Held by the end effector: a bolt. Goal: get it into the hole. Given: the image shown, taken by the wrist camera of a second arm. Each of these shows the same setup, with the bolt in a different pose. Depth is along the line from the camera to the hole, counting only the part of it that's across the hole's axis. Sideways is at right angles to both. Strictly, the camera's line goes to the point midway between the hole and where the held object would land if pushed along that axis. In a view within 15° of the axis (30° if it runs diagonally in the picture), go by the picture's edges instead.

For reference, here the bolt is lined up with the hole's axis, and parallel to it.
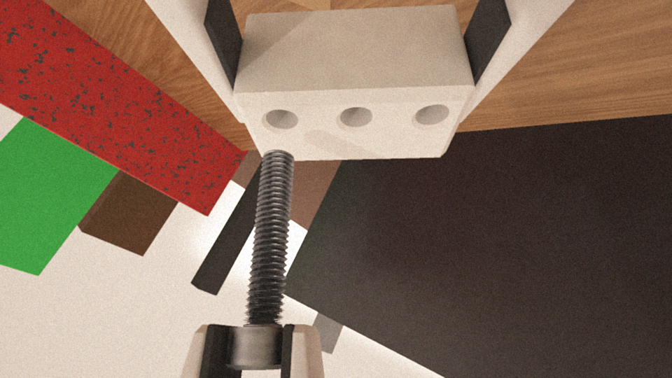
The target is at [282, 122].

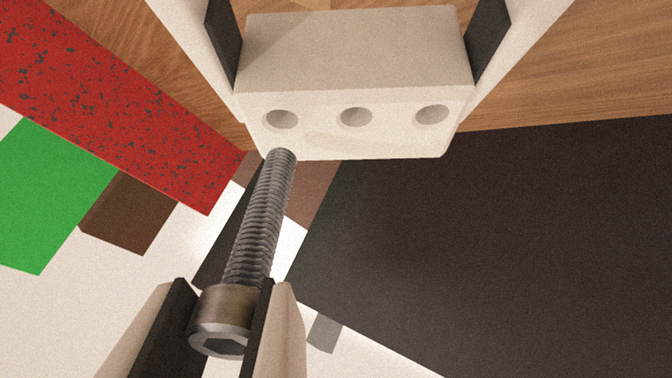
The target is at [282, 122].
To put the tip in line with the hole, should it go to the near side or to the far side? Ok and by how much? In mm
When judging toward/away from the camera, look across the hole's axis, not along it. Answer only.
near side, 1 mm

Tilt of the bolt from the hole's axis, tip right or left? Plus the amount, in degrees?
right, 7°

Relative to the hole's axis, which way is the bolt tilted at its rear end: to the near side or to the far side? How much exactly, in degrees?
near side, 21°
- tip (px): [282, 159]
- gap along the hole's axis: 10 mm

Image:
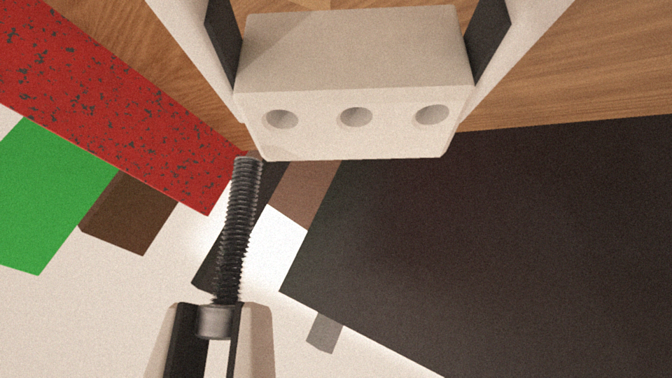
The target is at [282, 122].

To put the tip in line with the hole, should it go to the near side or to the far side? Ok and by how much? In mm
near side, 12 mm

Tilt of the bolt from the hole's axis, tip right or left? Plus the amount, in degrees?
right, 2°

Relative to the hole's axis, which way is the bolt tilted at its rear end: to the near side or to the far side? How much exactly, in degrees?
far side, 10°
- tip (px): [249, 160]
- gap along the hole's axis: 6 mm

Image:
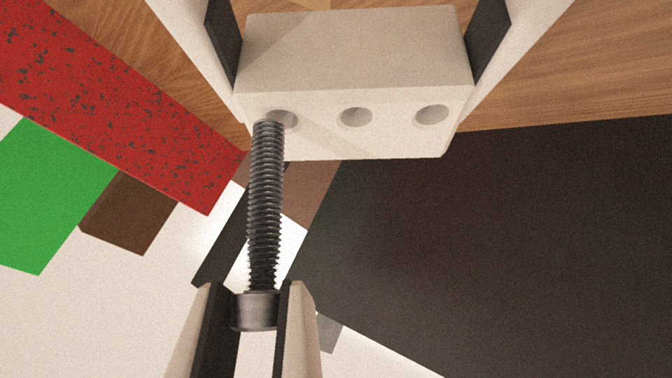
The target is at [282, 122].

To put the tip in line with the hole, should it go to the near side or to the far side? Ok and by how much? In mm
far side, 4 mm

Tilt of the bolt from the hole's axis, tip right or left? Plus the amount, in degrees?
left, 3°

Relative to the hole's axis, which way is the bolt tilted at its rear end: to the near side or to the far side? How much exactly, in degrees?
far side, 9°
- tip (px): [269, 125]
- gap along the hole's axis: 4 mm

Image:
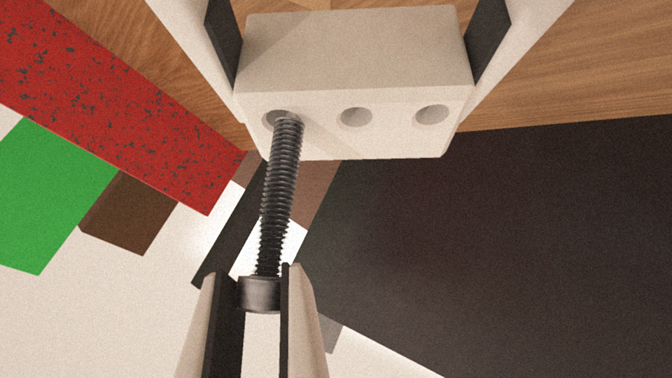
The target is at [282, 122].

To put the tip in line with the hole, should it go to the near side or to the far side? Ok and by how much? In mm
far side, 2 mm

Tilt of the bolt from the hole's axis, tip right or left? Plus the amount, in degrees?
right, 4°

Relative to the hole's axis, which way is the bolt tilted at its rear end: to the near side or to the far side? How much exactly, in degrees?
far side, 14°
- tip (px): [290, 122]
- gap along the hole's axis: 1 mm

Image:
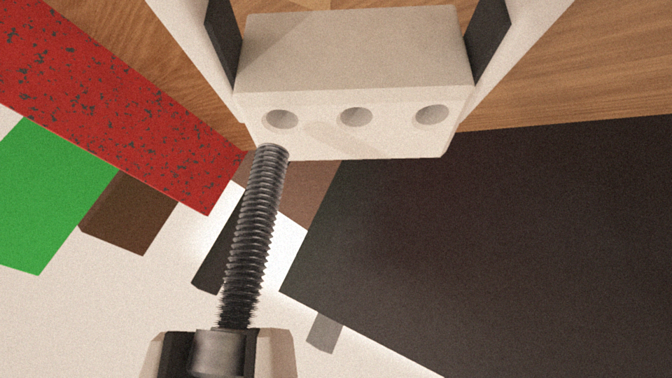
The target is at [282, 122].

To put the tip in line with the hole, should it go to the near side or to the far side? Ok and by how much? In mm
far side, 4 mm

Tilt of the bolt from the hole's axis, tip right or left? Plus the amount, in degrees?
right, 6°

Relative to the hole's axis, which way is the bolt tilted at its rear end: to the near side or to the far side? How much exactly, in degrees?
far side, 1°
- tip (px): [273, 151]
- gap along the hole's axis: 12 mm

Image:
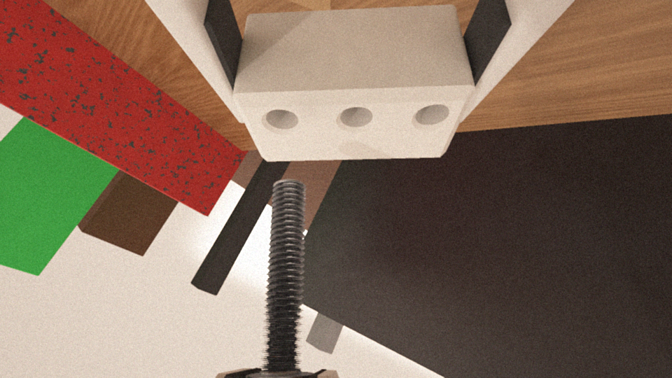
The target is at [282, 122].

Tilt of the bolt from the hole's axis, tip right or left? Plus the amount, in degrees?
left, 1°

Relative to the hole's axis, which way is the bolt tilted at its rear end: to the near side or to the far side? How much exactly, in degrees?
0°
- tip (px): [289, 185]
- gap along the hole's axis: 18 mm

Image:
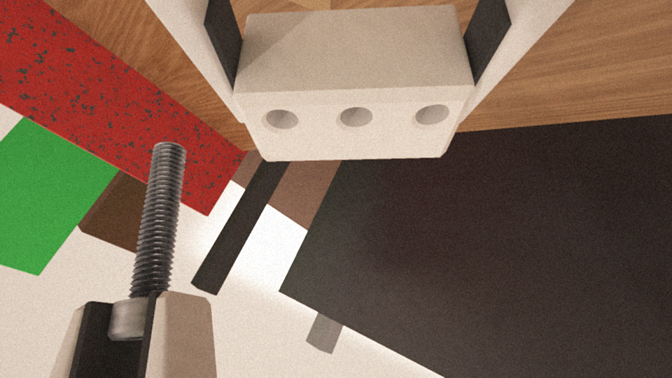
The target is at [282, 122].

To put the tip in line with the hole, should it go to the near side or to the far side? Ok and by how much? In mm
near side, 15 mm

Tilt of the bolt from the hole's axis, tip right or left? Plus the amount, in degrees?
left, 6°

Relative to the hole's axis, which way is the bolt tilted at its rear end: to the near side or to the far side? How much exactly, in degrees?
near side, 3°
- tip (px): [170, 149]
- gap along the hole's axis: 6 mm
